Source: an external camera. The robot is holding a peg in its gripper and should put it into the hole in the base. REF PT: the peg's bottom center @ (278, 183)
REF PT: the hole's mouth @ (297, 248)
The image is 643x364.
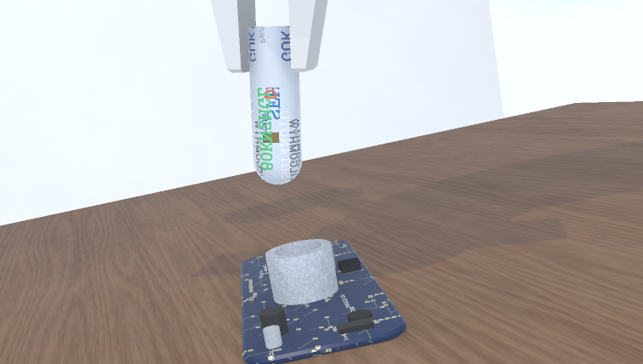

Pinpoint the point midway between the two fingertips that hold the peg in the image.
(273, 71)

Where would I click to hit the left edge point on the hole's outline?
(274, 252)

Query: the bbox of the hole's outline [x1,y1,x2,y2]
[274, 241, 321, 255]

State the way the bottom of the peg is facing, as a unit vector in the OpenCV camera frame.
[0.02, 0.97, 0.23]

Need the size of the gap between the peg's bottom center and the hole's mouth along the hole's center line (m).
0.0208

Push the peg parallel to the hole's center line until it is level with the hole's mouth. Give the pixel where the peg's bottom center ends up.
(290, 248)

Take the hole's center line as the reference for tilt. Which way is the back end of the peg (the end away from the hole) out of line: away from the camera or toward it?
Toward it

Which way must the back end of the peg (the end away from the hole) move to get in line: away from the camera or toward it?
Away from the camera

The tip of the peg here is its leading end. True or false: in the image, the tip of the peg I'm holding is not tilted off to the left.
False

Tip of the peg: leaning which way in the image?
Left

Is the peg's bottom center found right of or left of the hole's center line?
Left

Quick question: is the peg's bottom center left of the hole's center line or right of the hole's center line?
Left

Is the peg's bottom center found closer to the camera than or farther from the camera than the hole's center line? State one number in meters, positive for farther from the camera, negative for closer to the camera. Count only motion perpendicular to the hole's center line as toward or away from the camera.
0.0012
